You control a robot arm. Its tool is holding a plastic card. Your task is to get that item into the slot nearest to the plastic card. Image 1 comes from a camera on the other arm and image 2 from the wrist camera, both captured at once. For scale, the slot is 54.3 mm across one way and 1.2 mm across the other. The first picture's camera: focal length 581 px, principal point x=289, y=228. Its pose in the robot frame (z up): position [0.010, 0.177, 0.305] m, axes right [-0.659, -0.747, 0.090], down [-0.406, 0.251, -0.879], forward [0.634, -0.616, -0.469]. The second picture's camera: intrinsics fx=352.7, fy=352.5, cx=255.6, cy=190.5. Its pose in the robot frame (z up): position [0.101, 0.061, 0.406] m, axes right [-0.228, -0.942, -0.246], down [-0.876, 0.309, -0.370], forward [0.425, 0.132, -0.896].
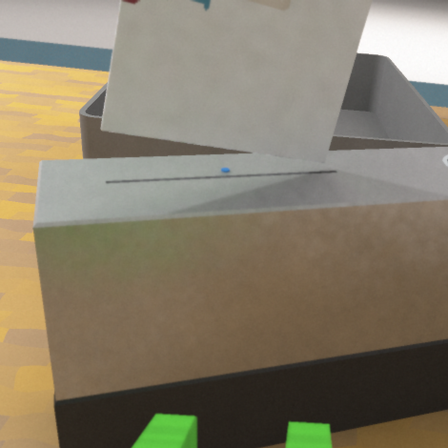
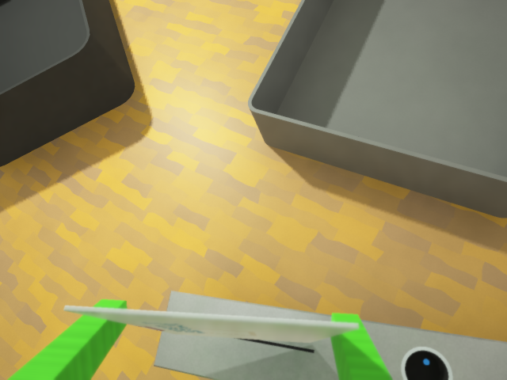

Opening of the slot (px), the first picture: x=228, y=176
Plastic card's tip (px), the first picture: x=223, y=148
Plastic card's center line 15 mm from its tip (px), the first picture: x=238, y=82
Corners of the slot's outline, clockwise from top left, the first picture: x=111, y=180, x=331, y=170, x=333, y=172, x=111, y=183
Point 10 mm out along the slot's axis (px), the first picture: x=230, y=135
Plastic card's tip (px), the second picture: x=241, y=337
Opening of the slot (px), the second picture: x=249, y=339
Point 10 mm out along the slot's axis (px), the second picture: x=242, y=339
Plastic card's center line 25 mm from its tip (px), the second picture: x=236, y=334
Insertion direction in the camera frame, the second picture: [0.25, 0.37, 0.90]
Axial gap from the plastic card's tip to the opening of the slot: 6.8 mm
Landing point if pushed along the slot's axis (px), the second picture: x=246, y=337
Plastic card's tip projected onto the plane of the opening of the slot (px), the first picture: x=222, y=175
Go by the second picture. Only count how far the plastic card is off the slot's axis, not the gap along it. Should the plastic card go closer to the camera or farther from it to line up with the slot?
Closer
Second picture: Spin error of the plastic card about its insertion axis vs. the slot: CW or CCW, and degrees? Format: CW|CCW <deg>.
CCW 6
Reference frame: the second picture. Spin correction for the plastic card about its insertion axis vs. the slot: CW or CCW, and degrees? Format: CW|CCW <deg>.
CW 6
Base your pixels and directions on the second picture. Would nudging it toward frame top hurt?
Yes
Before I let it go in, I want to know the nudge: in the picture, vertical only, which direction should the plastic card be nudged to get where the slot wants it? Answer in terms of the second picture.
Down
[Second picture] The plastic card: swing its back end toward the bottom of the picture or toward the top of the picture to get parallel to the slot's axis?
Down
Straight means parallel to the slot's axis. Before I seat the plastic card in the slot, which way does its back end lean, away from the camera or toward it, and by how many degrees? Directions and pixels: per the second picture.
Toward the camera, by 12 degrees.
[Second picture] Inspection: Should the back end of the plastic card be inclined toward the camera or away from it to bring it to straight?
The back end should be inclined 12° away from the camera.
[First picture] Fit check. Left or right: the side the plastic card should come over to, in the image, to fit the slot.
Right
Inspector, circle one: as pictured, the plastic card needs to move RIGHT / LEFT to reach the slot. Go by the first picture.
Right
